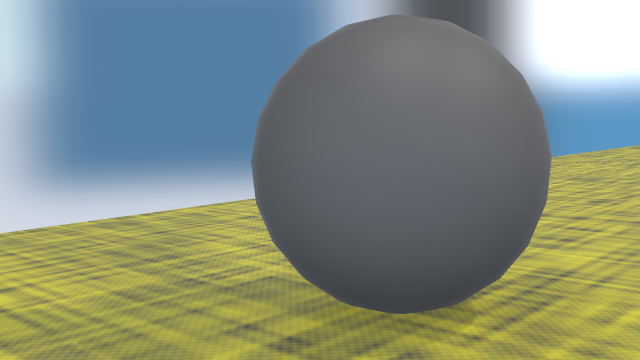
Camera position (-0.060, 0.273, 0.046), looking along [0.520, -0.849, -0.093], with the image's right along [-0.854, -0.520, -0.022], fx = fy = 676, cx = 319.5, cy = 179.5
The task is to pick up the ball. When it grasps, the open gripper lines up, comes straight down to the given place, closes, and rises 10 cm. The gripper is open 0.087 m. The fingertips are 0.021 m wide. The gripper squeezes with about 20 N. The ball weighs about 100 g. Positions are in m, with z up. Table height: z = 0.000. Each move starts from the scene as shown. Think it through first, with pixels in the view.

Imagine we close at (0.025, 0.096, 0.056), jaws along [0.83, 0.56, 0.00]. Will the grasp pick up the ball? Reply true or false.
Open fingertips: (236, 80) and (537, 74)
Their height above the table: 0.056 m
Way in: clear.
Between the pads: nothing. They close 0.001 m to the side of it.
Answer: false

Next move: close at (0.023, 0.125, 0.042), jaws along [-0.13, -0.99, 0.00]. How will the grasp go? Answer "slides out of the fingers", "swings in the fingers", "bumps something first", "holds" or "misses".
Open fingertips: (216, 134) and (433, 124)
Their height above the table: 0.042 m
Way in: clear.
The fingers overlap it by 0.025 m from their tips.
Width at the pads: 0.063 m
Once gripped, the pads press on it about 20° from head-on.
Weight: about 100 g
Center of mass: (398, 165), 0.016 m horizontally from the middle of where it's gripped
The pads can hold that.
Answer: holds

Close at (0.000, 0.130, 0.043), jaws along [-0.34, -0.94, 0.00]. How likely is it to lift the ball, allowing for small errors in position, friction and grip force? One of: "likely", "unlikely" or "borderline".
Open fingertips: (263, 131) and (534, 121)
Their height above the table: 0.043 m
Way in: clear.
The fingers overlap it by 0.025 m from their tips.
Width at the pads: 0.065 m
Once gripped, the pads press on it about 10° from head-on.
Weight: about 100 g
Center of mass: (398, 165), 0.008 m horizontally from the middle of where it's gripped
The pads can hold that.
Answer: likely

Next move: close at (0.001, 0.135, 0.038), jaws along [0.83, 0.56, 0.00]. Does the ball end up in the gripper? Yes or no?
Open fingertips: (214, 154) and (606, 144)
Their height above the table: 0.038 m
Way in: clear.
The fingers overlap it by 0.030 m from their tips.
Width at the pads: 0.067 m
Once gripped, the pads press on it about 10° from head-on.
Weight: about 100 g
Center of mass: (398, 165), 0.010 m horizontally from the middle of where it's gripped
The pads can hold that.
Answer: Yes
